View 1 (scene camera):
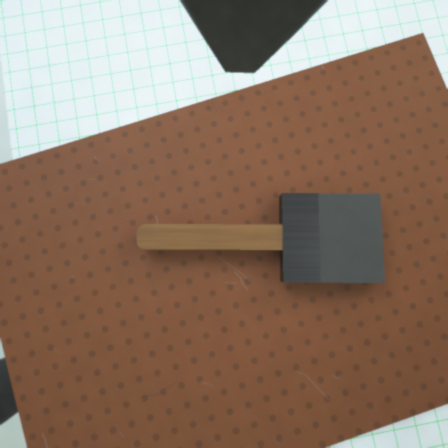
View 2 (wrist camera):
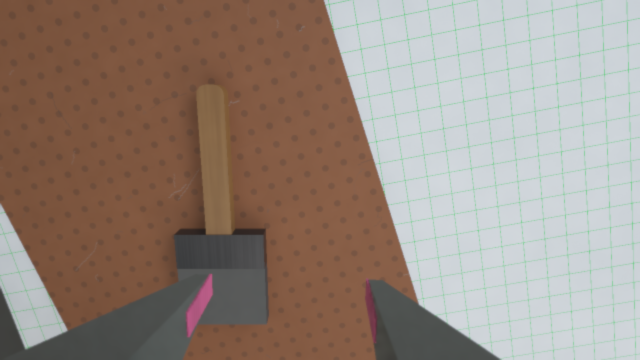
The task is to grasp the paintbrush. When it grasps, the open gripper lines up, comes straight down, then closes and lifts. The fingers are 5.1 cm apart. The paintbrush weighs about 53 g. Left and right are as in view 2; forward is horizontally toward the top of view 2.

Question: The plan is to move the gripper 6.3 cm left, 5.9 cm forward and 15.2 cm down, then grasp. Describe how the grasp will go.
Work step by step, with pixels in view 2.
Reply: Open fingertips: (175, 94) and (251, 96)
Their height above the table: 0.6 cm
Way in: clear.
The fingers overlap it by 0.6 cm from their tips.
Width at the pads: 1.7 cm
Once gripped, the pads press on it head-on.
Weight: about 53 g
Center of mass: (221, 239), 10.2 cm horizontally from the middle of where it's gripped
The pads can hold that.
Answer: It's held firmly, and lifts cleanly.

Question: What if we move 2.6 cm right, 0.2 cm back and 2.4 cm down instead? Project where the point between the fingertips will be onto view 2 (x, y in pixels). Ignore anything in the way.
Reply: (360, 262)

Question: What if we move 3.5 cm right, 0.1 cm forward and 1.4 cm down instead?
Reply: (388, 267)

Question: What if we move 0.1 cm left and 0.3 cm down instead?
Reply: (286, 281)

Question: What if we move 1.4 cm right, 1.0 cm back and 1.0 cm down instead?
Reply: (330, 299)

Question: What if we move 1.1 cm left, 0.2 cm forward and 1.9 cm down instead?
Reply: (262, 257)

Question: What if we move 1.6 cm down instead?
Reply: (292, 265)

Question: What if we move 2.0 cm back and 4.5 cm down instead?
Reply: (298, 280)
